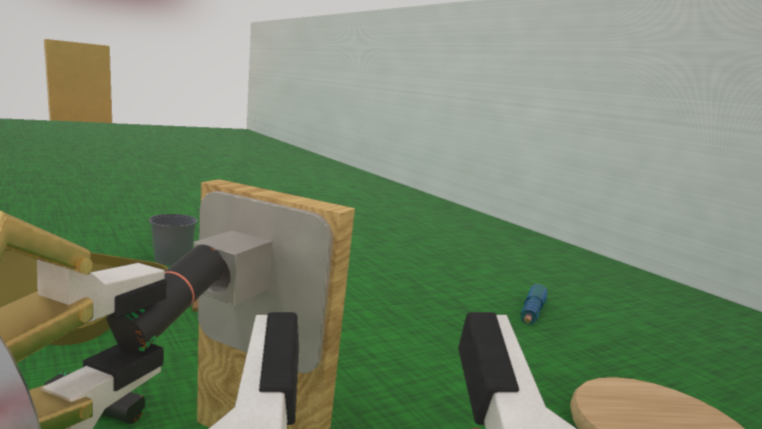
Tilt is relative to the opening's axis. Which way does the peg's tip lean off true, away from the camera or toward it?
Away

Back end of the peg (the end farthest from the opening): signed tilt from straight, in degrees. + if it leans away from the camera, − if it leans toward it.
-6°

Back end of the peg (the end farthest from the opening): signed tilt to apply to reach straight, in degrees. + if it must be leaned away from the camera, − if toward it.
6°

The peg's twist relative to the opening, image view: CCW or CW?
CCW

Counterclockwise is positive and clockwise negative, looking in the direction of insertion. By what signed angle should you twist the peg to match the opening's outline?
-17°

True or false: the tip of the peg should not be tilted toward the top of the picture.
True

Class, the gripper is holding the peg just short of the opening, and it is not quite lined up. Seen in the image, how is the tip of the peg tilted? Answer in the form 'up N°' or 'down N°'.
up 14°

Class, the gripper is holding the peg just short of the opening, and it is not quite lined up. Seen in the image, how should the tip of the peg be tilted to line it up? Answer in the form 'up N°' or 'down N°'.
down 14°

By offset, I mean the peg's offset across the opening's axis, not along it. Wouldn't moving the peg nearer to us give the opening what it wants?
No

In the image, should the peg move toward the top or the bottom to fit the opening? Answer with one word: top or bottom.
bottom

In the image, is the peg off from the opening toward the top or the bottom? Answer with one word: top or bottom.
top
